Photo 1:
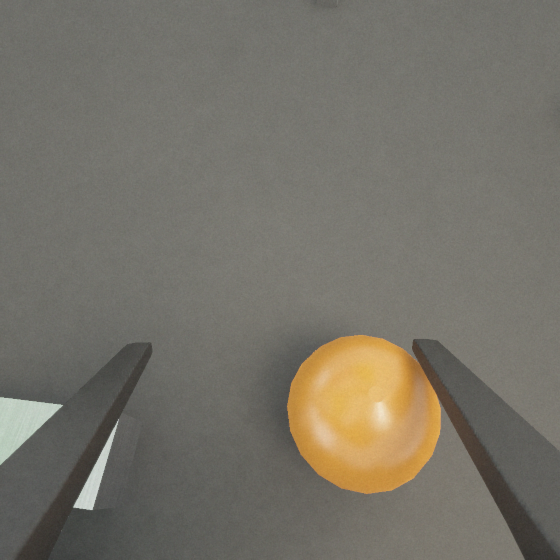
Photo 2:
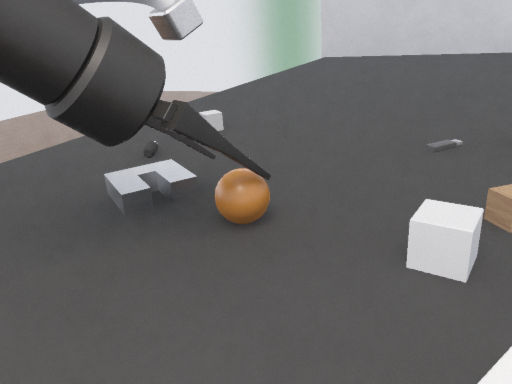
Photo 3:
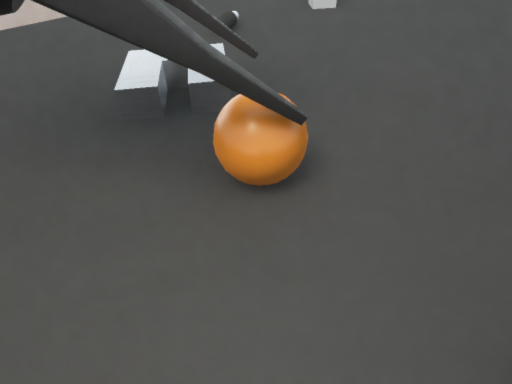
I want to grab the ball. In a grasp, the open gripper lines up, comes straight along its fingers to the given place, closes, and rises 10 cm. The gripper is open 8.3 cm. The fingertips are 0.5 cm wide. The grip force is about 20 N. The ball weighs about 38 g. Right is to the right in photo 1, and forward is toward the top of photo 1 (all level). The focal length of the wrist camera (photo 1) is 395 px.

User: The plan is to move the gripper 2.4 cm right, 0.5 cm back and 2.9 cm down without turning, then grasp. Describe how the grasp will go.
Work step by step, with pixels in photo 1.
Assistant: Open fingertips: [235, 383] and [455, 381]
Their height above the table: 1.3 cm
Way in: clear.
The fingers overlap it by 4.2 cm from their tips.
Width at the pads: 4.9 cm
Once gripped, the pads press on it head-on.
Weight: about 38 g
Center of mass: [361, 409]
The pads can hold that.
Answer: It's held firmly, and lifts cleanly.
